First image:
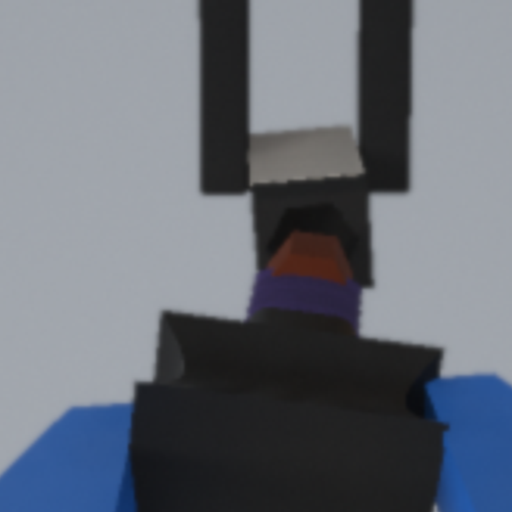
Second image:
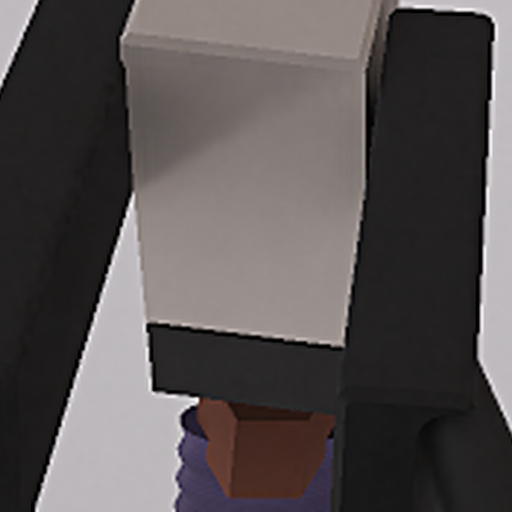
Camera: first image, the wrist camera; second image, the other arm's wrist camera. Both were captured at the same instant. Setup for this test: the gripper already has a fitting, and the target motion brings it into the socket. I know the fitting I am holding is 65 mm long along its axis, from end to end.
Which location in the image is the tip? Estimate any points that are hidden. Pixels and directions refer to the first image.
[310, 268]

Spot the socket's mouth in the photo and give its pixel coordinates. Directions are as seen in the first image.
[313, 245]

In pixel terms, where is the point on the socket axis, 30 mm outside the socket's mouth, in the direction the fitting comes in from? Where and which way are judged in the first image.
[326, 325]

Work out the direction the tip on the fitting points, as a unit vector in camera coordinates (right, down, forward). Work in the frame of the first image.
[0.12, -0.42, 0.90]

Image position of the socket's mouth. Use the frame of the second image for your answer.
[278, 327]

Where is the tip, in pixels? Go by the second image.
[273, 366]

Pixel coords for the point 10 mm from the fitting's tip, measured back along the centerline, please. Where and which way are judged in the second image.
[265, 445]

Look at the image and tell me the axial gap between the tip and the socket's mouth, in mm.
6

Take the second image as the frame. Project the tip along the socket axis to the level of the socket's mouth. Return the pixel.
[271, 314]

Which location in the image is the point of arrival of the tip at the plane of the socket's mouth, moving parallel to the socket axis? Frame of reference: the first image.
[308, 253]

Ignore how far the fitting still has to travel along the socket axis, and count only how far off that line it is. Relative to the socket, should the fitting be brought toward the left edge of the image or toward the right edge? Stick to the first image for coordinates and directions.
It should be brought toward the right edge.

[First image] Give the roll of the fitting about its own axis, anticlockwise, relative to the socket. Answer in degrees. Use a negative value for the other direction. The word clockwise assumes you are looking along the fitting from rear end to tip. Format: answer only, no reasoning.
-11

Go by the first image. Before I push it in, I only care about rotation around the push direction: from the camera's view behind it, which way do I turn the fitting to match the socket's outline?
Counterclockwise

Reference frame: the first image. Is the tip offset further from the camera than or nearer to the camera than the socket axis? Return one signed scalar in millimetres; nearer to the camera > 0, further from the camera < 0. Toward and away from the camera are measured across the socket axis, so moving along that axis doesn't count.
-1

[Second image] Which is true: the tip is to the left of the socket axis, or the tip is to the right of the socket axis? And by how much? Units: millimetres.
0 mm

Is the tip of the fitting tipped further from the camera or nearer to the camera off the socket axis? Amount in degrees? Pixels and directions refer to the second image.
1 degree nearer

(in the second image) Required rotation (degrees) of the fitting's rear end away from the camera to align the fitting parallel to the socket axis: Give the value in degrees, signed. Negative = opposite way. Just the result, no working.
-1
